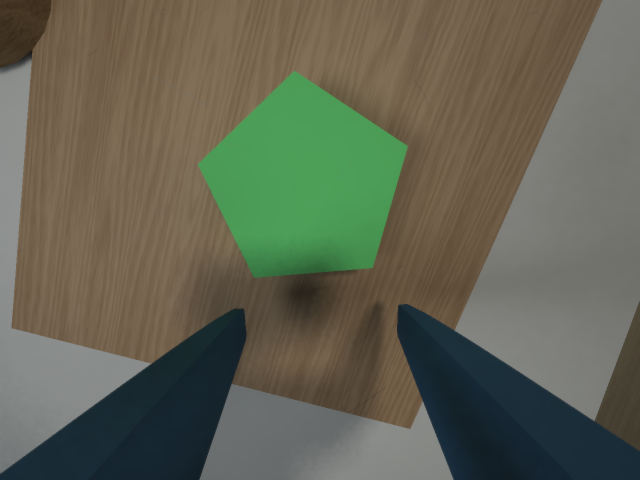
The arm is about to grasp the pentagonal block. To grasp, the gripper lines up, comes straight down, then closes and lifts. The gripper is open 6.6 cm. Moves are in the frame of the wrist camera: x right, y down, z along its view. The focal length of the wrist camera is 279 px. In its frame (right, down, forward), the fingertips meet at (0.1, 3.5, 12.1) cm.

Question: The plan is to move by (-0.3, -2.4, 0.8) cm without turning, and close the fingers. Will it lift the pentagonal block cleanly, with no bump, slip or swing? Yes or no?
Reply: Yes

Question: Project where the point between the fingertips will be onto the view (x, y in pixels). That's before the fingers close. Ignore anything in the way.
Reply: (314, 264)
